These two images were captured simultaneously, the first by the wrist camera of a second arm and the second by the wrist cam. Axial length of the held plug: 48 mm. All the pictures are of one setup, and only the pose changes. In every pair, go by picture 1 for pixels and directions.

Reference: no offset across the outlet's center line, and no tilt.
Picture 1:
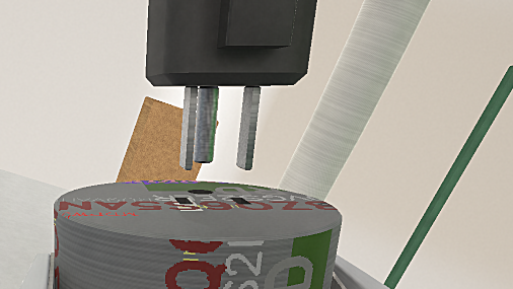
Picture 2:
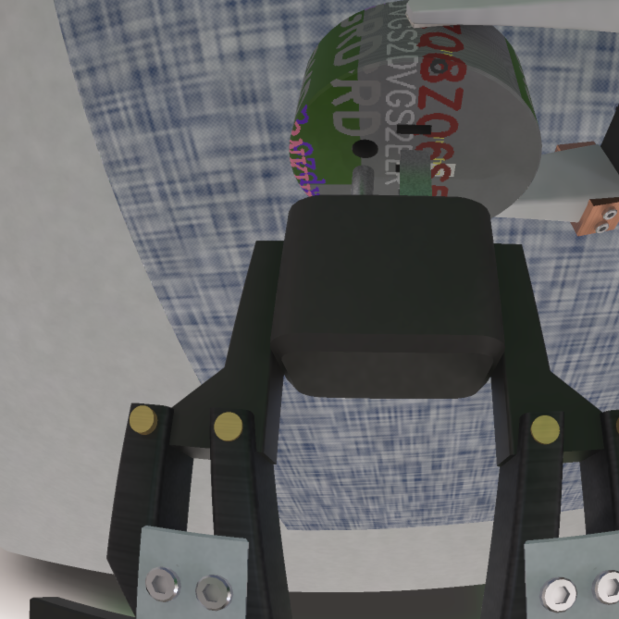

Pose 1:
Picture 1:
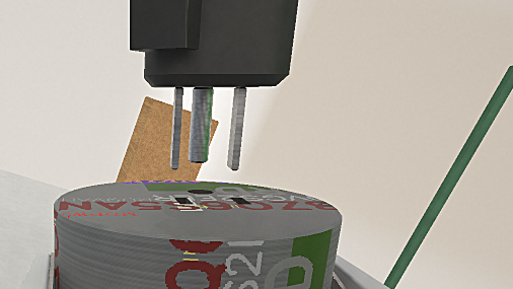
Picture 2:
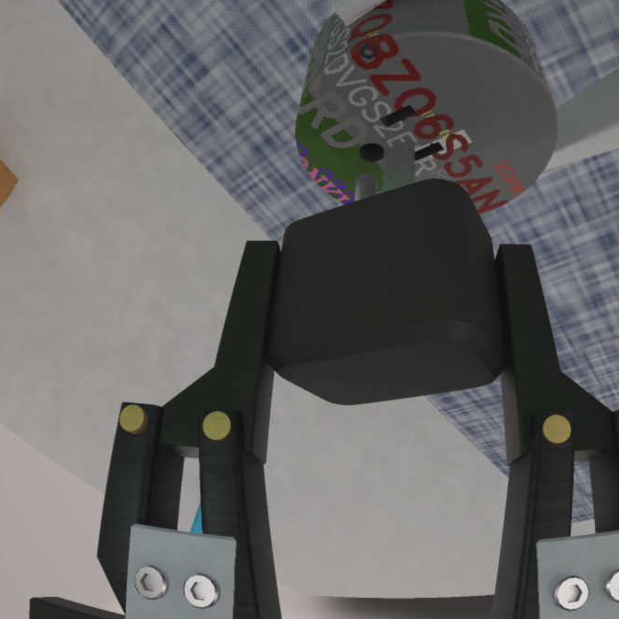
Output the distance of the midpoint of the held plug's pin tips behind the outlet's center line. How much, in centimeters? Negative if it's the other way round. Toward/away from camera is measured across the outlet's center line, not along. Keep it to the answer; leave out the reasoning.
0.13
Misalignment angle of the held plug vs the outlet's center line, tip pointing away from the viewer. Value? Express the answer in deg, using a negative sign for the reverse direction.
0
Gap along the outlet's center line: 0.69 cm

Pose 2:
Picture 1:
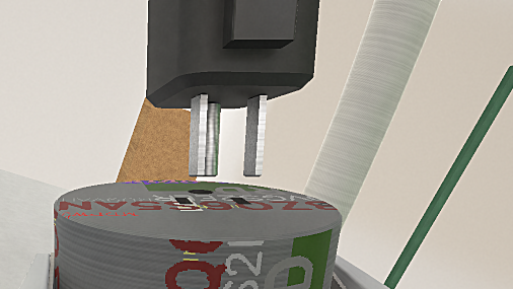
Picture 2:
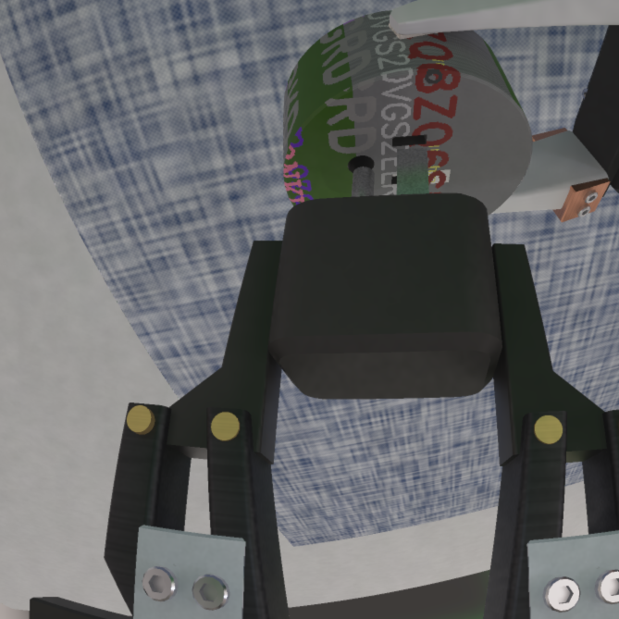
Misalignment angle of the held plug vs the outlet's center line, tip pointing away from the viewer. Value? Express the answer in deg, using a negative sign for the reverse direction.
-9
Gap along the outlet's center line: 0.46 cm

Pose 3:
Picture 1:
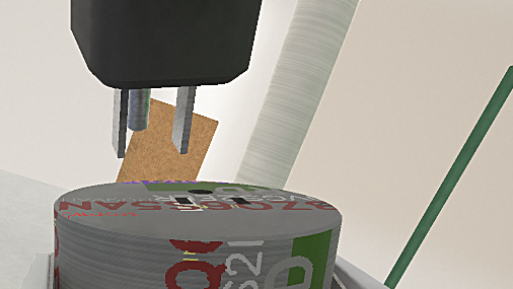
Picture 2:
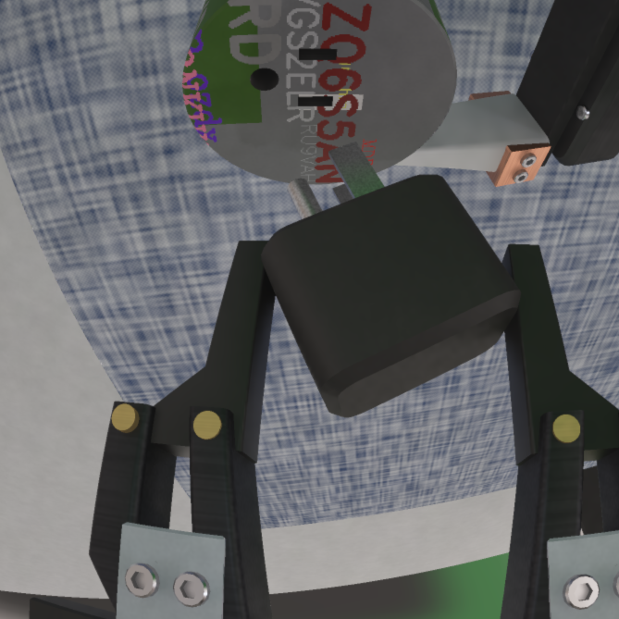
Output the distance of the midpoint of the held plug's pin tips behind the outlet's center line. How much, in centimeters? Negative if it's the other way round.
-0.94
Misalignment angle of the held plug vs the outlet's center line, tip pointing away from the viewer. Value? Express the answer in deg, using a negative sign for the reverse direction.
20
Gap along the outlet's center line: 1.34 cm

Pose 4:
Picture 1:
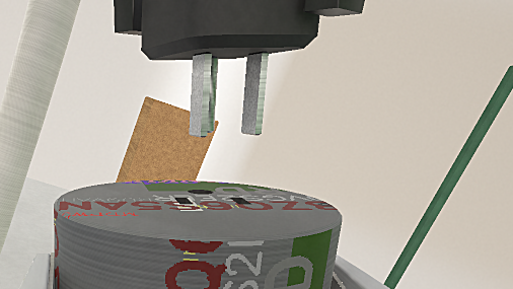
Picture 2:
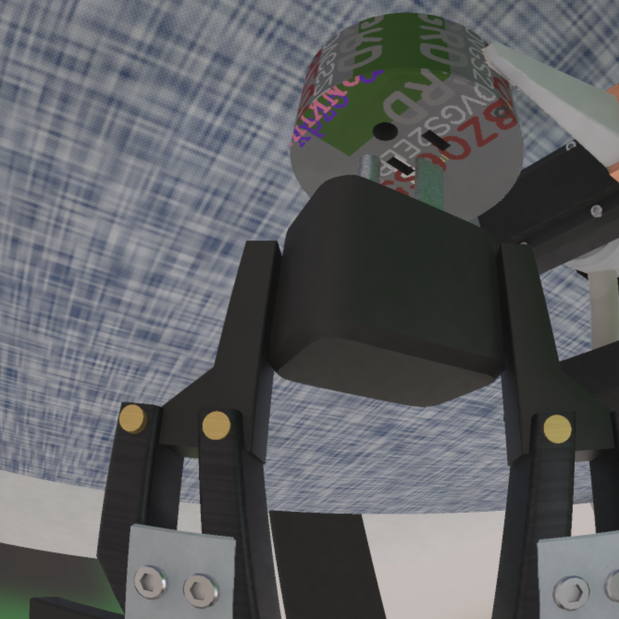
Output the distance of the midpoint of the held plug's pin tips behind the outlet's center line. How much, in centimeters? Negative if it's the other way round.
0.52
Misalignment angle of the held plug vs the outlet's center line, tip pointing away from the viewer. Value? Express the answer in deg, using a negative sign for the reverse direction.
0
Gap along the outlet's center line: 1.36 cm

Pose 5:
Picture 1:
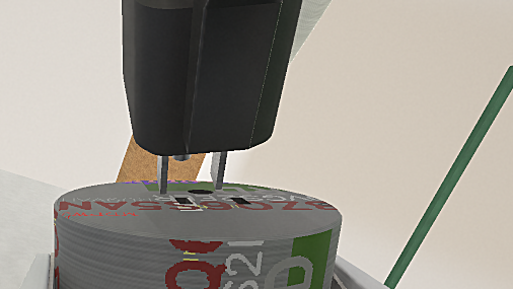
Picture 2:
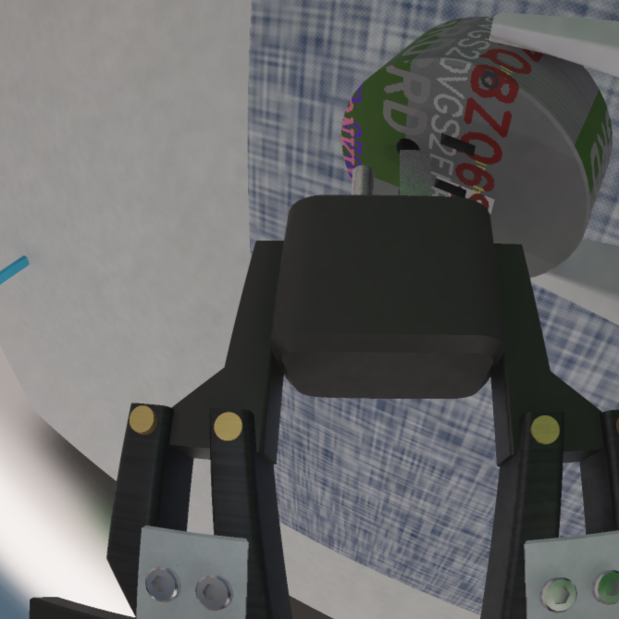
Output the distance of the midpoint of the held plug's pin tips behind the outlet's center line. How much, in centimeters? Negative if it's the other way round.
0.67
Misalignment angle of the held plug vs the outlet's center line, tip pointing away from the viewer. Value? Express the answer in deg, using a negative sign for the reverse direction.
29
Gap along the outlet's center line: 0.47 cm
